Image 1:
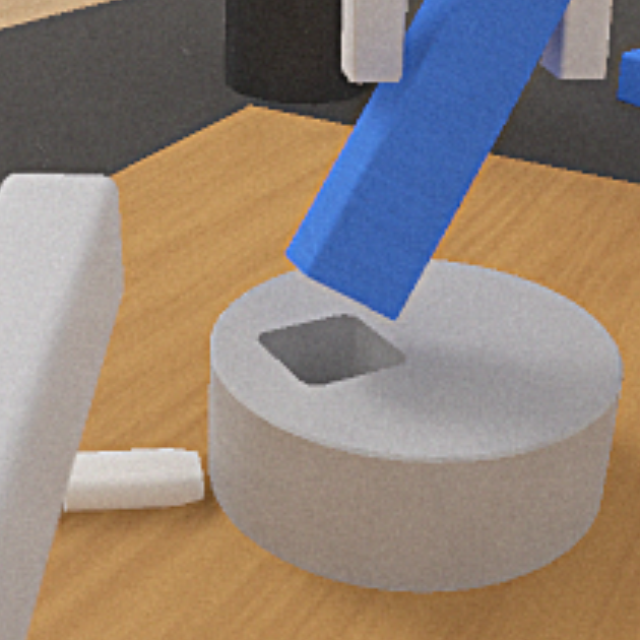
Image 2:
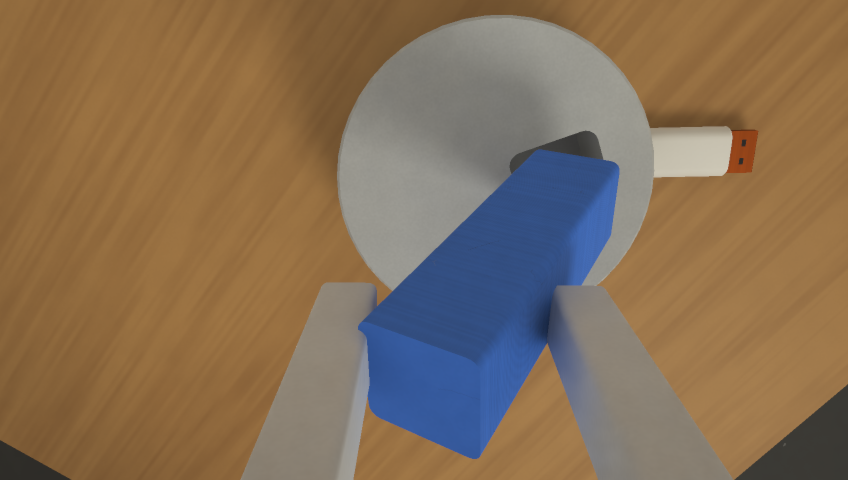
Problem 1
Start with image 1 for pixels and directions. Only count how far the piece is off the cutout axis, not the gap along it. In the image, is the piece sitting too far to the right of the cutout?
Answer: Yes

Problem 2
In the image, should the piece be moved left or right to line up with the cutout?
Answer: Left

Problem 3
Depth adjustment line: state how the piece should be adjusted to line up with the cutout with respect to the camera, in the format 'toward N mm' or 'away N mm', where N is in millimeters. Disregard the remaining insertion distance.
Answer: away 1 mm

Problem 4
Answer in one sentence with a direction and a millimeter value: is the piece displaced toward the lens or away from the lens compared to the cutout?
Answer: It is displaced 1 mm toward the lens.

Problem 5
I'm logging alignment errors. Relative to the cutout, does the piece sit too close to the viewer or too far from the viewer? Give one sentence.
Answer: It sits too close to the viewer.

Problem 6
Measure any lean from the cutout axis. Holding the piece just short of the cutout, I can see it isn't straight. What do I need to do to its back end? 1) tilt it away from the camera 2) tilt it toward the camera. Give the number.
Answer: 2

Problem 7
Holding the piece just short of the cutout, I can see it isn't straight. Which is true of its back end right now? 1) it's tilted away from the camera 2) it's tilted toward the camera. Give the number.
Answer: 1

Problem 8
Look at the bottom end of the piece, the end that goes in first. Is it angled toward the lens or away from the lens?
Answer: toward

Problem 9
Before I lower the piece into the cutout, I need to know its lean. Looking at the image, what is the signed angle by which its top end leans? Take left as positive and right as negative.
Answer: -26°

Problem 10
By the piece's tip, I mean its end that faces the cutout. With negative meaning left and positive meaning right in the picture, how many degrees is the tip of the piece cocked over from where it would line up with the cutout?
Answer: -26°
